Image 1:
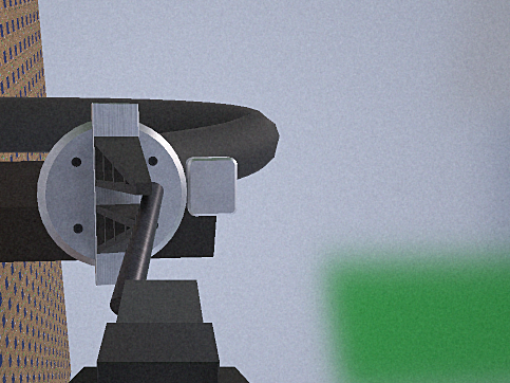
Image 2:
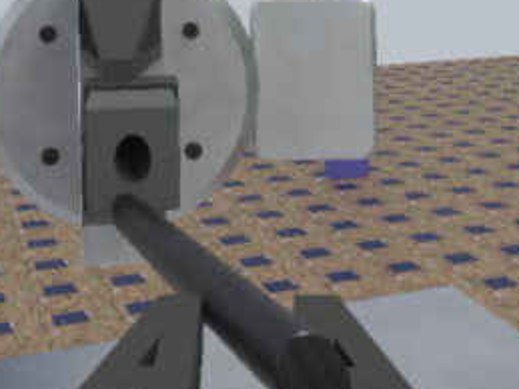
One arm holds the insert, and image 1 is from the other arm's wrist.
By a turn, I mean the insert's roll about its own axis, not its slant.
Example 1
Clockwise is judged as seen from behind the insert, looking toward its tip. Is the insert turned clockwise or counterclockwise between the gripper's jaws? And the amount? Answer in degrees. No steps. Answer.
Counterclockwise, 28.0°
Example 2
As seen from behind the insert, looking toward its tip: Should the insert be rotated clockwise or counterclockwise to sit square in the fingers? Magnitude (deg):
Clockwise, 28.0°
